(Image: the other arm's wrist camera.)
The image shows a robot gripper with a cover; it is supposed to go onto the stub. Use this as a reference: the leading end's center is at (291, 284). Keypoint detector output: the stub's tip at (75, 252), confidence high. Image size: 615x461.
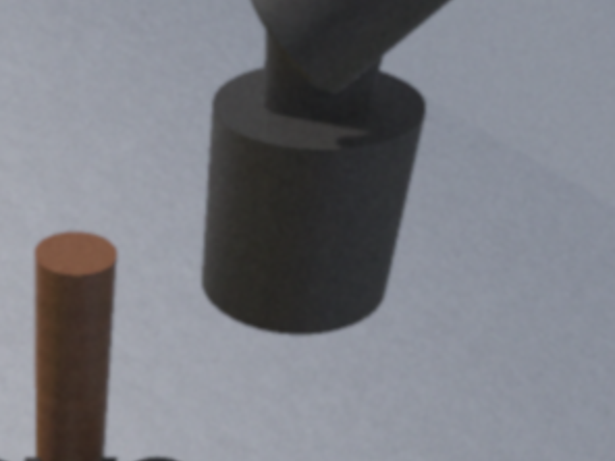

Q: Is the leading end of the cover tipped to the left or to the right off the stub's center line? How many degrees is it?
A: Right, 3.6°
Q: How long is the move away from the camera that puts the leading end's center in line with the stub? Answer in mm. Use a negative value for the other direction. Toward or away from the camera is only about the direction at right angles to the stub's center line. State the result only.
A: 3.6
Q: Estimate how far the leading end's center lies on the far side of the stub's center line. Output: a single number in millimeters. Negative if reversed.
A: -3.6
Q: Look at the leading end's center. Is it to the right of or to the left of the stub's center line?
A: Right
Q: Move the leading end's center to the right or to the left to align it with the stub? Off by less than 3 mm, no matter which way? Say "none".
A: Left
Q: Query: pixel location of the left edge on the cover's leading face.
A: (201, 280)
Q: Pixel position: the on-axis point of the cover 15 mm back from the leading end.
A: (312, 136)
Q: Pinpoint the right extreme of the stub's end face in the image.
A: (117, 256)
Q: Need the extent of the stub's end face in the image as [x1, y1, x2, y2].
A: [34, 231, 117, 274]
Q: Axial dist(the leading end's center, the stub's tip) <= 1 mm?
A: Yes
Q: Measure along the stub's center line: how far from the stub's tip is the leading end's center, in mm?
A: 0.7 mm
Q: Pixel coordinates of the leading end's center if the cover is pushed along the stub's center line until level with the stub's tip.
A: (290, 290)
